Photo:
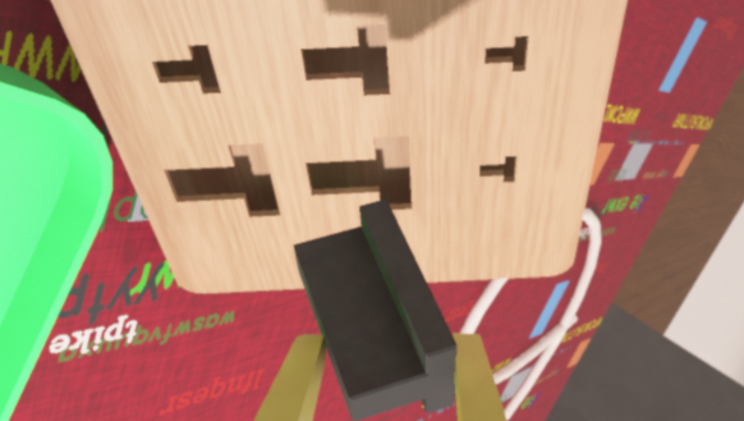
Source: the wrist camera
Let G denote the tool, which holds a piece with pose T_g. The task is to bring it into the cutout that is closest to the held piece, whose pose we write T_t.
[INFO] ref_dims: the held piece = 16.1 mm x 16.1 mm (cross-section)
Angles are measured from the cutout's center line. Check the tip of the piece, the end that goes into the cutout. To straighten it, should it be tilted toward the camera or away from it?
Toward the camera
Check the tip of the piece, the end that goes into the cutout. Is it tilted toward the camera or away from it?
Away from it
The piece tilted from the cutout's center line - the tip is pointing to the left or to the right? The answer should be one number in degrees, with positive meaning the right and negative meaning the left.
-18
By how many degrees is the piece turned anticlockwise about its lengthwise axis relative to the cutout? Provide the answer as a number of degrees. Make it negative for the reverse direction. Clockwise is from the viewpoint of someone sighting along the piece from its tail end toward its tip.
-1
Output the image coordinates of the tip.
[342, 243]
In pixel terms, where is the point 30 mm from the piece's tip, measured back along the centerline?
[402, 389]
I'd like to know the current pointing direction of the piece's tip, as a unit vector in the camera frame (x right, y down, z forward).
[-0.34, -0.74, 0.57]
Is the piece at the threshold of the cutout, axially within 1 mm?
no
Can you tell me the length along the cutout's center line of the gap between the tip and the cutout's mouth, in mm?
47 mm
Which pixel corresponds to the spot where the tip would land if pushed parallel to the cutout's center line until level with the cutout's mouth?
[345, 62]
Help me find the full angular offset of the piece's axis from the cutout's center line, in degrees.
18 degrees
